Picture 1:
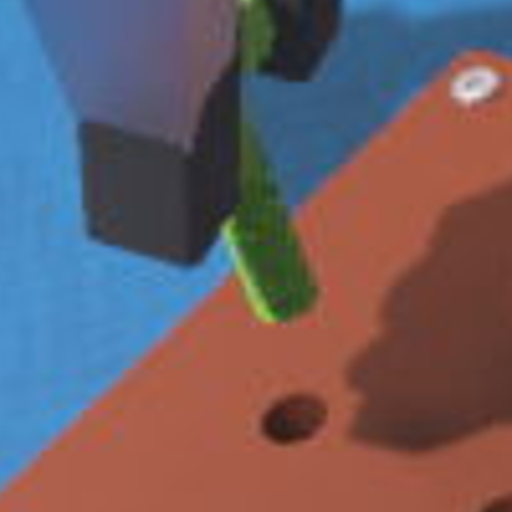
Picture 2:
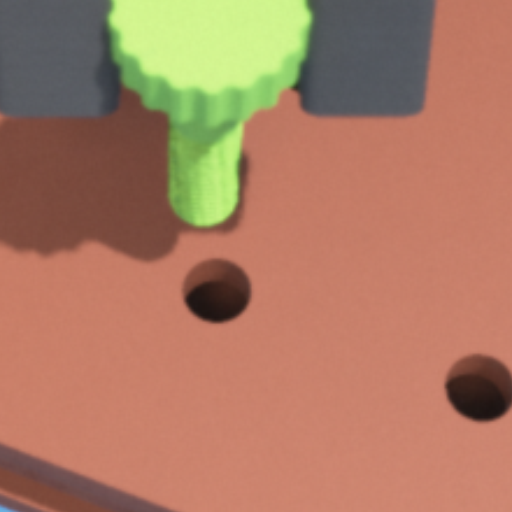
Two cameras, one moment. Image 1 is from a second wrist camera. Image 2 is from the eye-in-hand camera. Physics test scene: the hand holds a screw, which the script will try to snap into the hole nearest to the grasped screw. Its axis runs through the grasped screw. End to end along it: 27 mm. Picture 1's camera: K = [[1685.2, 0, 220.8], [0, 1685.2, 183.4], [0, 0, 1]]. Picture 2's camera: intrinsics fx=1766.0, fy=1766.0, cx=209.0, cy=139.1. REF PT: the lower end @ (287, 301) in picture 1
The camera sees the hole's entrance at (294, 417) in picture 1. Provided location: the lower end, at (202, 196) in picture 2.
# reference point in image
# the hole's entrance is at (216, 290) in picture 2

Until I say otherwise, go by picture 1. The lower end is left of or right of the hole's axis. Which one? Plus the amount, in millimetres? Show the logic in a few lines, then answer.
Lower end at (287, 301), hole at (294, 417)
Gap along the axis ≈ 11.5 mm
Pushed straight in, it lands at (331, 408)
Its miss has a component of 38.2 px right
Scale that way ≈ 12.85 px/mm
Offset = 38.2 / 12.85 = 3.0 mm
Answer: 3.0 mm right
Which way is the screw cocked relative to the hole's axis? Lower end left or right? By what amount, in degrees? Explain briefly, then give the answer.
Lower end at (287, 301)
10 mm back along its center line: (246, 199)
If it were straight, that would be at (245, 199)
The difference has a component of 0.3 px right
At about 14.19 px/mm, that's 0.3 / 14.19 = 0.0 mm
Its tail end leans asin(0.0 / 10) = 0° that way
Answer: 0°
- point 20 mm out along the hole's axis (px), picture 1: (211, 226)
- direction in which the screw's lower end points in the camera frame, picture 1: [0.32, 0.76, 0.57]
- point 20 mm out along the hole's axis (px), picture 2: (223, 179)
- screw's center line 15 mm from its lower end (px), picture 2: (206, 98)
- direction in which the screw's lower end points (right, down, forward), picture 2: [-0.02, 0.46, 0.89]
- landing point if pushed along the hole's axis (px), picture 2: (200, 258)
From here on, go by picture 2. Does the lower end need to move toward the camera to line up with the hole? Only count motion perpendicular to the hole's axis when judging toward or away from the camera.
yes
